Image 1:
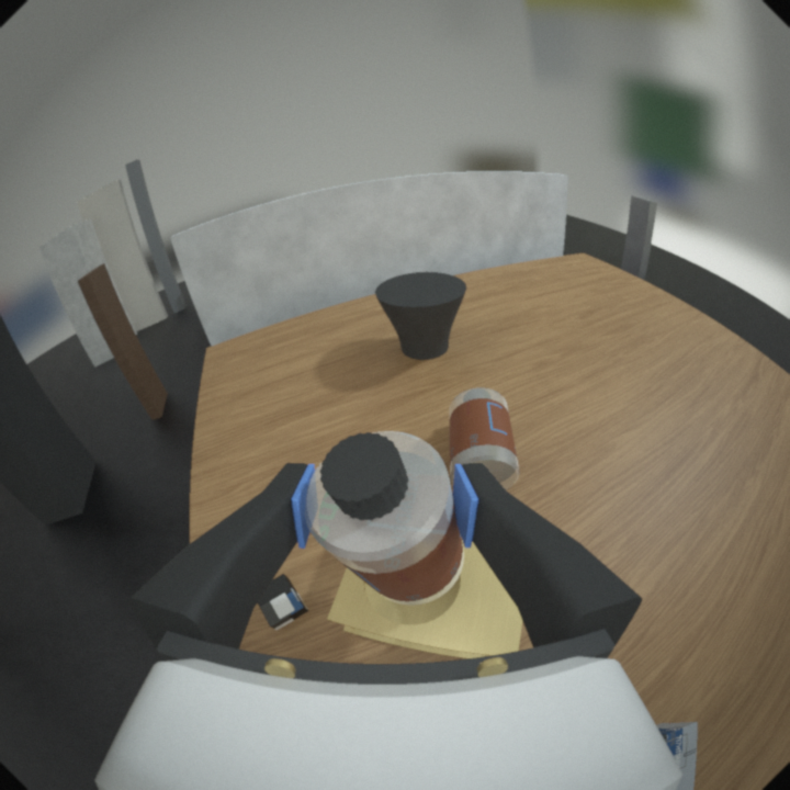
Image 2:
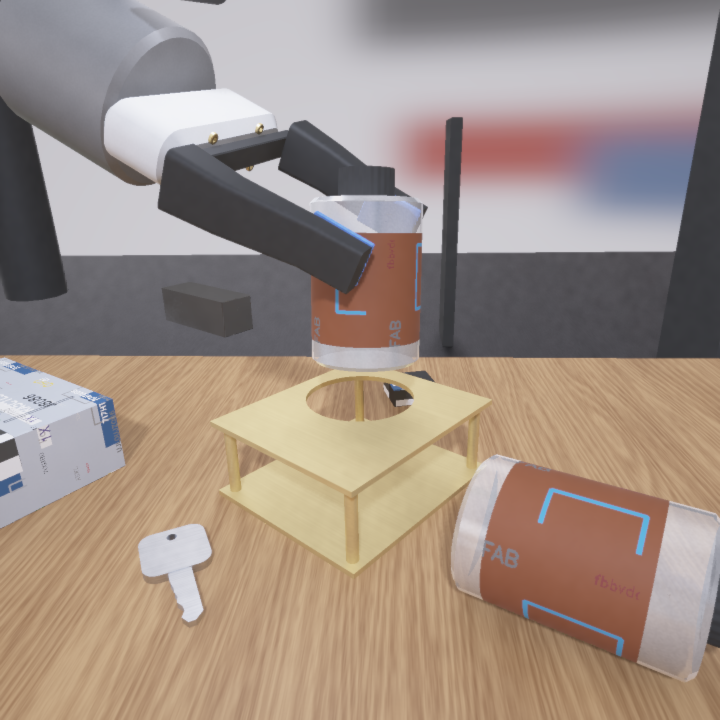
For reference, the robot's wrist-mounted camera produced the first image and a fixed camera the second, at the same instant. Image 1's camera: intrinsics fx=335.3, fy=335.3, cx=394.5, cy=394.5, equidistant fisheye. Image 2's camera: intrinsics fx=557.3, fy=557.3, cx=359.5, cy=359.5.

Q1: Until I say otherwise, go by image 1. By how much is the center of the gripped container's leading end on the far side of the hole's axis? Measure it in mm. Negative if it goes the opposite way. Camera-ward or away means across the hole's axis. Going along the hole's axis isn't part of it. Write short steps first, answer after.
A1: Image 1: lower end at [414, 558], hole at [411, 579]
Image 2: lower end at [365, 360], hole at [359, 396]
Let g be the gap along the axis, d the offset away from image 1's camera, and s the offset to the right in image 1
s ≈ 3.1 mm
In image 1 it looks 10.0 mm out along the axis: 0.32 g + 0.95 d - 0.03 s = 10.0
In image 2 it looks 16.4 mm out along the axis: 0.91 g - 0.13 d - 0.39 s = 16.4
Solving: g = 19.9 mm, d = 3.9 mm
So: 3.9
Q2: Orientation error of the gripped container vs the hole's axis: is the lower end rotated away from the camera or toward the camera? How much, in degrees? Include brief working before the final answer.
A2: Lower end at [414, 558]
50 mm back along its center line: [387, 514]
If it were straight, that would be at [406, 507]
The difference has a component of 2.7 px toward the camera
At about 2.38 px/mm, that's 2.7 / 2.38 = 1.1 mm
Its upper end leans asin(1.1 / 50) = 1° that way, so its lower end points away from the camera
So: Away, 1°
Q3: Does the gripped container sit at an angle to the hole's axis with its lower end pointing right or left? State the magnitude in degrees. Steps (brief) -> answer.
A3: Lower end at [414, 558]
50 mm back along its center line: [387, 514]
If it were straight, that would be at [406, 507]
The difference has a component of 19.6 px left
At about 2.81 px/mm, that's 19.6 / 2.81 = 7.0 mm
Its upper end leans asin(7.0 / 50) = 8° that way, so its lower end points right
So: Right, 8°
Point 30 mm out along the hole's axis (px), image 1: [407, 559]
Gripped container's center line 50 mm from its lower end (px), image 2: [366, 246]
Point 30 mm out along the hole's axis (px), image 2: [358, 336]
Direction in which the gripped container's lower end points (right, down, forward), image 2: [0.00, 0.98, 0.22]
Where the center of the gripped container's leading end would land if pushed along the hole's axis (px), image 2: [366, 400]
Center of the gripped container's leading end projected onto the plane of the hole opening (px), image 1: [416, 571]
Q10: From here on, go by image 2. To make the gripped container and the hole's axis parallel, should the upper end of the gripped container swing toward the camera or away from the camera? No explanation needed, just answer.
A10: Toward
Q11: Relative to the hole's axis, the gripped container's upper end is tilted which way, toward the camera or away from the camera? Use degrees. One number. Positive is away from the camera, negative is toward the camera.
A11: 8
